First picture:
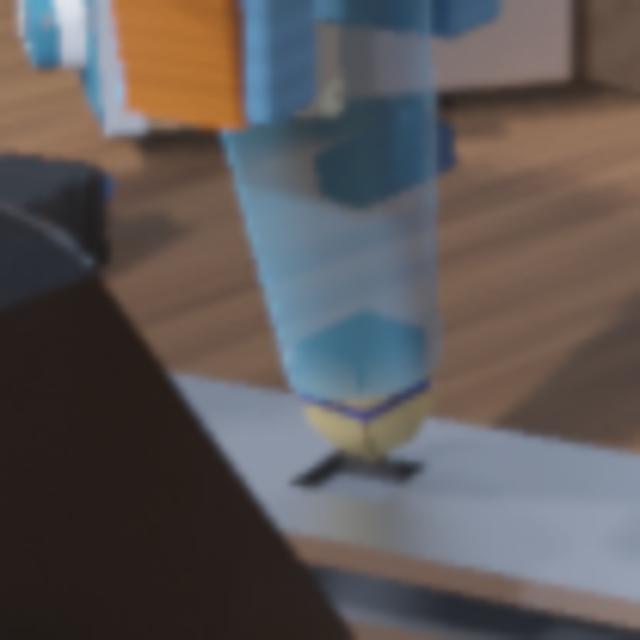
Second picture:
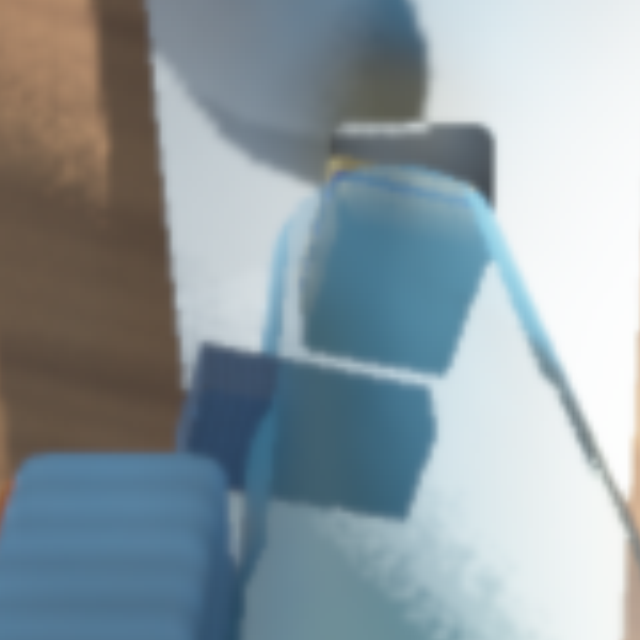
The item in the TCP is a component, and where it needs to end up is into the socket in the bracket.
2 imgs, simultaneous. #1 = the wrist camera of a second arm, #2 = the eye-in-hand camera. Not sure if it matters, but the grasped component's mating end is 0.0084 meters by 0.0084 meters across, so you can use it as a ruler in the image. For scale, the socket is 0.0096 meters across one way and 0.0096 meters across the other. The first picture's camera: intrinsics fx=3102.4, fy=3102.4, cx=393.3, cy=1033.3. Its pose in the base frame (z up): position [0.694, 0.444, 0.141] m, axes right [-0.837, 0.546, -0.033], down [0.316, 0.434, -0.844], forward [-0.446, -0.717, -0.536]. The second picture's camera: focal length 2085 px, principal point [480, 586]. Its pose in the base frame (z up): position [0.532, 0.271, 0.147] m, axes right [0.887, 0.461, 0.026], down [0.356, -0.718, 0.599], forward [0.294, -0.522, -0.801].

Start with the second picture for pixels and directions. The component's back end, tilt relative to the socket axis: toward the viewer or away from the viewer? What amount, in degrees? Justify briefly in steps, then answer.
If it were straight, the component would be seen about 26° from end-on
It's seen about 30° from end-on
Its back end leans 30 - 26 = 4° away from the viewer, so its tip points toward the viewer
Answer: Away, 4 deg
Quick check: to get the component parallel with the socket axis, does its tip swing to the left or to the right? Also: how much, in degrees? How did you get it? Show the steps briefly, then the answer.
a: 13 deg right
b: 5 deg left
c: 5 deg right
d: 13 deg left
Tip at [380, 207]
30 mm back along its center line: [431, 529]
If it were straight, that would be at [371, 501]
The difference has a component of 59.9 px to the right
At about 21.44 px/mm, that's 59.9 / 21.44 = 2.8 mm
Its back end leans asin(2.8 / 30) = 5° that way, so its tip points to the left
Answer: c
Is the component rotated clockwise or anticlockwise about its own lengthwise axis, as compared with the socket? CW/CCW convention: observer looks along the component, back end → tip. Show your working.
Across its tip, its midline runs from [335, 198] to [424, 217]
Matched to the socket, that would run from [334, 210] to [426, 205]
So it's rolled about 17° clockwise
Answer: Clockwise
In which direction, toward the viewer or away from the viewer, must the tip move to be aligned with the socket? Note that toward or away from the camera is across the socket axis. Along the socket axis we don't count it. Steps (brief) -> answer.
The second picture: tip at [380, 207], socket at [413, 199]
The first picture: tip at [375, 442], socket at [358, 474]
Let g be the gap along the axis, d the offset away from the second picture's camera, and s the offset to the right in the second picture
s ≈ -2.0 mm
In the second picture it looks 0.5 mm out along the axis: 0.44 g + 0.9 d + 0.02 s = 0.5
In the first picture it looks 2.7 mm out along the axis: 0.93 g + 0.21 d - 0.32 s = 2.7
Solving: g = 2.3 mm, d = -0.5 mm
Answer: Away
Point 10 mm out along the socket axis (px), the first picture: [354, 367]
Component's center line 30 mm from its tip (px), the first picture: [327, 114]
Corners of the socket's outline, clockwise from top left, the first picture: [285, 484], [339, 447], [431, 464], [378, 502]
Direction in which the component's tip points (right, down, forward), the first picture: [0.13, 0.81, 0.57]
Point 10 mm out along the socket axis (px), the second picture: [413, 281]
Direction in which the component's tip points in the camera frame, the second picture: [-0.12, -0.64, 0.76]
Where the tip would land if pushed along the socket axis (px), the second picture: [380, 189]
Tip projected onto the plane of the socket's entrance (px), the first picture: [376, 468]
